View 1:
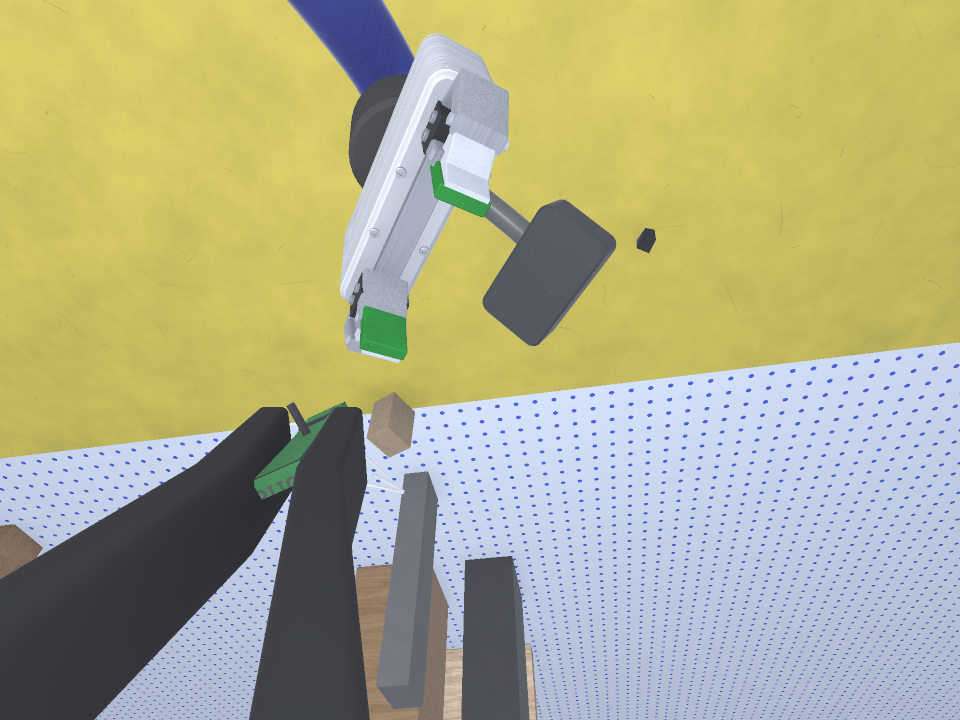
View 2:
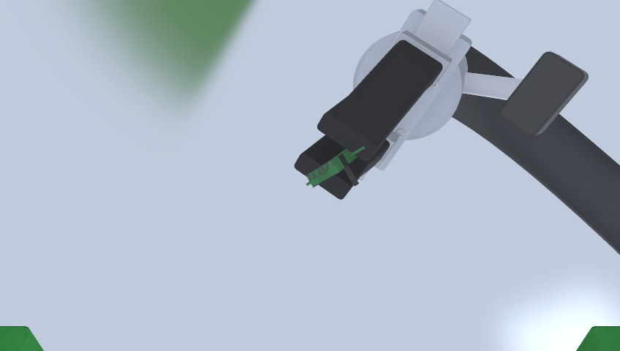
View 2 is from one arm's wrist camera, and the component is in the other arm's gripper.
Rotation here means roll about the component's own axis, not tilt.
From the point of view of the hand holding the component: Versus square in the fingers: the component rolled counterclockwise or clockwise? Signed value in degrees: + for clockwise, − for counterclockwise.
-25
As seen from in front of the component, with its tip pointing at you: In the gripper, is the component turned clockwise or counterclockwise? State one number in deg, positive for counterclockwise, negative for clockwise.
-25
